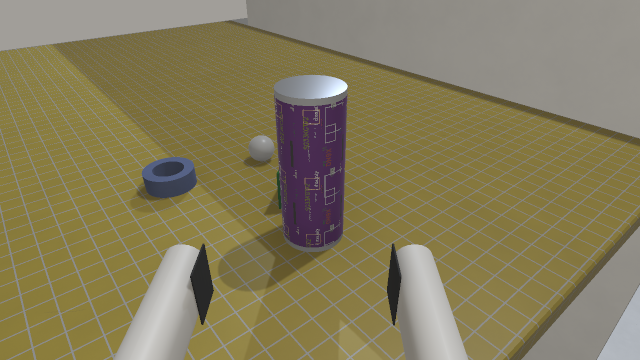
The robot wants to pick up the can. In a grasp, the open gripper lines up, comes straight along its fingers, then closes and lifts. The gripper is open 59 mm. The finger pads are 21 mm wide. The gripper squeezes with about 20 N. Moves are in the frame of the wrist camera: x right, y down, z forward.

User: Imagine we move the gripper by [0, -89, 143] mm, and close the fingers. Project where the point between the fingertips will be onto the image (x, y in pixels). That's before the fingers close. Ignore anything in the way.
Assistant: [310, 91]

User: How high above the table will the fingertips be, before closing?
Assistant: 135 mm

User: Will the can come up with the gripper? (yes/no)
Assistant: no
